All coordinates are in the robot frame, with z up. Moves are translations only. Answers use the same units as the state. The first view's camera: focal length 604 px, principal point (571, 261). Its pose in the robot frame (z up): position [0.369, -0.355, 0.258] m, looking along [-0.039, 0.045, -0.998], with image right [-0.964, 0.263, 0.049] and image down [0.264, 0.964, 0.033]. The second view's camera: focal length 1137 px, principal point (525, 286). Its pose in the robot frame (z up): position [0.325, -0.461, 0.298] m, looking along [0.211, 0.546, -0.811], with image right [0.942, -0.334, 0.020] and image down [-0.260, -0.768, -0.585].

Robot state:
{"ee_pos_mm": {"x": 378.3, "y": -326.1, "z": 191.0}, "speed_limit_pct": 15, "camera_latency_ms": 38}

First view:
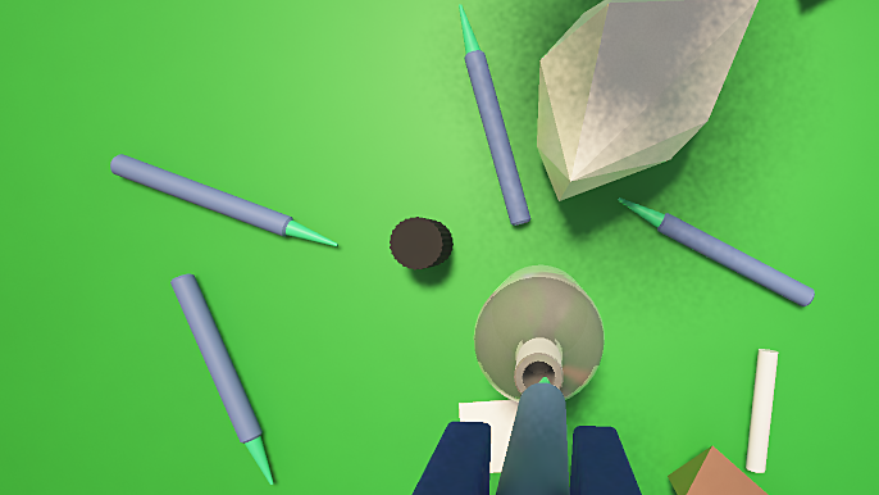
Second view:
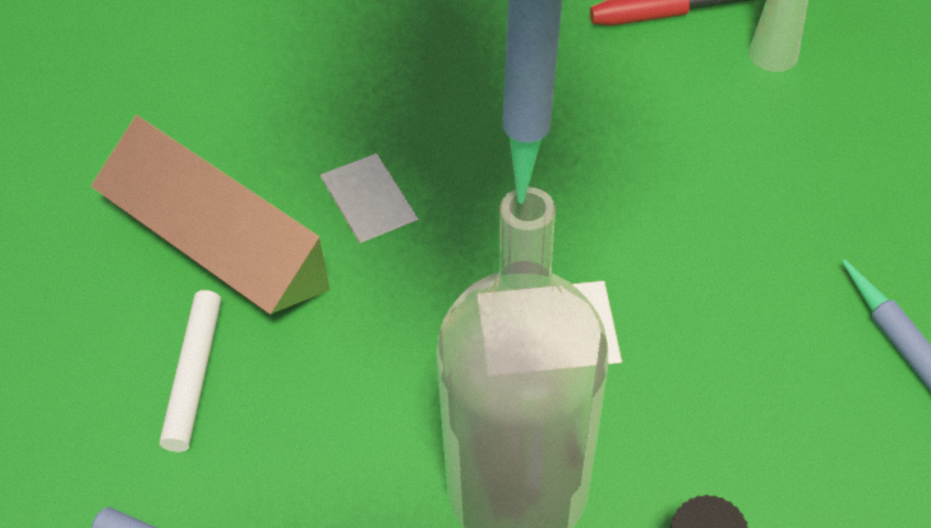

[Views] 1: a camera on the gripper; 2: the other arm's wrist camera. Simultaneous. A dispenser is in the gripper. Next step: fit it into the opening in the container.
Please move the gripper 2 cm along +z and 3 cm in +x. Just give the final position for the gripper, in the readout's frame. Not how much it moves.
{"x": 408.3, "y": -326.1, "z": 211.0}
